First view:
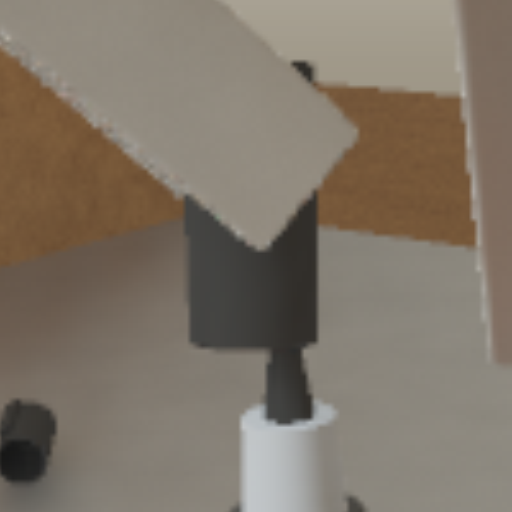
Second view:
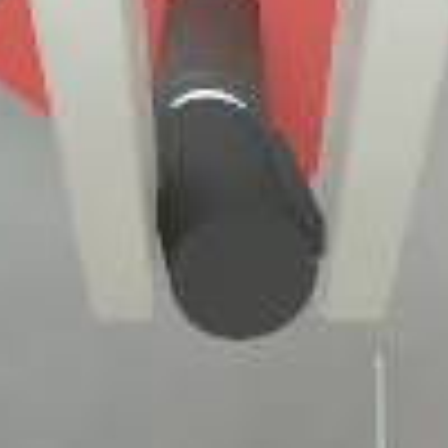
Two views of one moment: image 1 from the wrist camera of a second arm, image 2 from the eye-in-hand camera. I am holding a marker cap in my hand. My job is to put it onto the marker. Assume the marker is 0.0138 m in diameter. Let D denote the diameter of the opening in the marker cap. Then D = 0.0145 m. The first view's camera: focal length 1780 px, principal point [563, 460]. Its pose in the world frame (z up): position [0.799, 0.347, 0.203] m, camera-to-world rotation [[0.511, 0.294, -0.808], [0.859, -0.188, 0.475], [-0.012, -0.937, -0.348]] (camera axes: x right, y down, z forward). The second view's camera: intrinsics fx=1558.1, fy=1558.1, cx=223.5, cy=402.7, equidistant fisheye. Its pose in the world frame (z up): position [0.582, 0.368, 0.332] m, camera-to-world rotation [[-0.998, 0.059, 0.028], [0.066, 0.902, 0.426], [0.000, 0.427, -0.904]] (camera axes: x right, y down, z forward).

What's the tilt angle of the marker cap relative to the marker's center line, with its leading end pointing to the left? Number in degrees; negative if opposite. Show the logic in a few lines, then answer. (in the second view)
Leading end at [204, 155]
30 mm back along its center line: [237, 253]
If it were straight, that would be at [201, 229]
The difference has a component of 36.8 px to the right
At about 8.91 px/mm, that's 36.8 / 8.91 = 4.1 mm
Its rear end leans asin(4.1 / 30) = 8° that way, so its leading end points to the left
Answer: 8
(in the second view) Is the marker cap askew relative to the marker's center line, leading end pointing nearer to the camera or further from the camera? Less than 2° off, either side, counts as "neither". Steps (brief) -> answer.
Leading end at [204, 155]
30 mm back along its center line: [237, 253]
If it were straight, that would be at [201, 229]
The difference has a component of 23.8 px further from the camera
At about 8.39 px/mm, that's 23.8 / 8.39 = 2.8 mm
Its rear end leans asin(2.8 / 30) = 5° that way, so its leading end points nearer to the camera
Answer: Nearer
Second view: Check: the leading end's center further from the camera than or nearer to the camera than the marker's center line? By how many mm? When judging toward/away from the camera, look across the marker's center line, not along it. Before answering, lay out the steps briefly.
The second view: leading end at [204, 155], marker at [205, 181]
The first view: leading end at [253, 343], marker at [284, 349]
Let g be the gap along the axis, d the offset away from the second view's camera, and s the offset to the right in the second view
s ≈ -0.3 mm
In the second view it looks -3.5 mm out along the axis: 0.29 g + 0.96 d = -3.5
In the first view it looks 1.0 mm out along the axis: 0.96 g + 0.07 d + 0.27 s = 1.0
Solving: g = 1.4 mm, d = -4.1 mm
Answer: 4.1 mm nearer
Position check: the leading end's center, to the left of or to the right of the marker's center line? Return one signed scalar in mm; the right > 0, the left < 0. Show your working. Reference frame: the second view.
Leading end at [204, 155], marker at [205, 181]
Gap along the axis ≈ 1.5 mm
Pushed straight on, it lands at [204, 151]
Its miss has a component of 2.1 px to the left
Scale that way ≈ 7.63 px/mm
Offset = 2.1 / 7.63 = 0.3 mm
Answer: -0.3
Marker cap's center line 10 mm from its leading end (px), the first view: [252, 265]
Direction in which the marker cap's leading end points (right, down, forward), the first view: [-0.02, 0.98, 0.19]
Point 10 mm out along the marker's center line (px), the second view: [204, 205]
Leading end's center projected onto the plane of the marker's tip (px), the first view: [254, 354]
